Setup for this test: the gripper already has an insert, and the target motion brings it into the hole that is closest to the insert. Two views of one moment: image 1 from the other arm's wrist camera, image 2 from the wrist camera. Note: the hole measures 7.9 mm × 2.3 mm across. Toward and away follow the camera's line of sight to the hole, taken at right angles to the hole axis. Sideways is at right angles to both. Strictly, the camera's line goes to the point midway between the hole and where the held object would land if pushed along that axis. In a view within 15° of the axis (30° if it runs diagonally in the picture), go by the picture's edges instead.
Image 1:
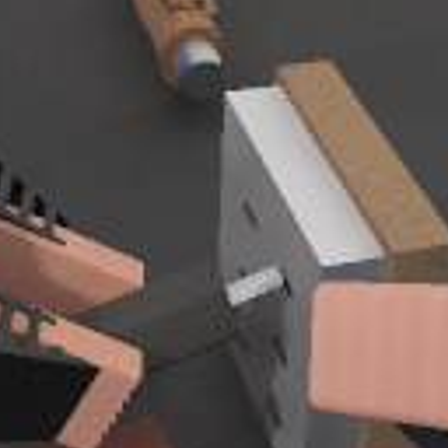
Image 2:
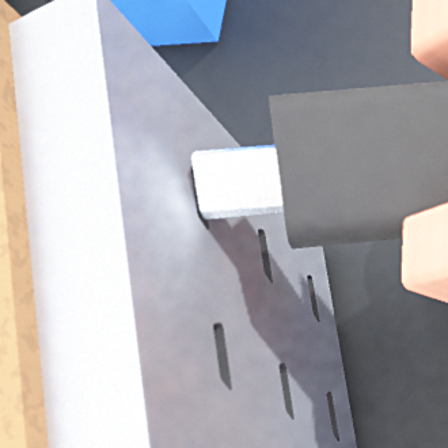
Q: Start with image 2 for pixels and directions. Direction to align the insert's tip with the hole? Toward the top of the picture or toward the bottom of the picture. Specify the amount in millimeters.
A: 1.1 mm down
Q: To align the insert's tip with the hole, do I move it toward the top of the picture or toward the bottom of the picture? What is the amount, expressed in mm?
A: 1.1 mm down
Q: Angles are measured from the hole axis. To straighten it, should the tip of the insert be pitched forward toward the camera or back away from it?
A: The tip should be pitched back away from the camera.
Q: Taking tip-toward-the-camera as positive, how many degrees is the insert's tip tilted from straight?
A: 14 degrees
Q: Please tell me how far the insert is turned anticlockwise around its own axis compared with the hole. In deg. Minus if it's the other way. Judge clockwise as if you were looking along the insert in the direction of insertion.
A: 23
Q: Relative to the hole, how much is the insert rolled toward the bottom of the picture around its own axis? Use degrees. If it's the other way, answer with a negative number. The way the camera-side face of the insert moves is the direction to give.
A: 23
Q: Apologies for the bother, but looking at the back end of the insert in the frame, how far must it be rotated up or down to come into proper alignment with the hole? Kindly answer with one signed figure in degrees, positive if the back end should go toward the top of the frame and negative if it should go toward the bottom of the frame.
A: +14°
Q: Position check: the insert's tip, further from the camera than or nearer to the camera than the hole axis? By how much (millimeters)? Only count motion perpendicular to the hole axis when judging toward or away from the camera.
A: 1.6 mm nearer
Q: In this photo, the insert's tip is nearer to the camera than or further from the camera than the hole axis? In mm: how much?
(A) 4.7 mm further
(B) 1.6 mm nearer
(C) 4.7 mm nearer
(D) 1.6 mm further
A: B
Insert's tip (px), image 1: (280, 273)
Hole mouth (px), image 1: (285, 282)
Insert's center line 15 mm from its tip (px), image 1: (195, 309)
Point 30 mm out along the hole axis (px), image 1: (105, 313)
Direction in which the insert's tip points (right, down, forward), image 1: [0.92, -0.38, 0.05]
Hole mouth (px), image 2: (199, 195)
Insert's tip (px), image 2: (197, 185)
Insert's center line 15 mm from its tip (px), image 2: (333, 172)
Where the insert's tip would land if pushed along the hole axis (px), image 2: (190, 187)
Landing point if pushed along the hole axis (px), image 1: (285, 272)
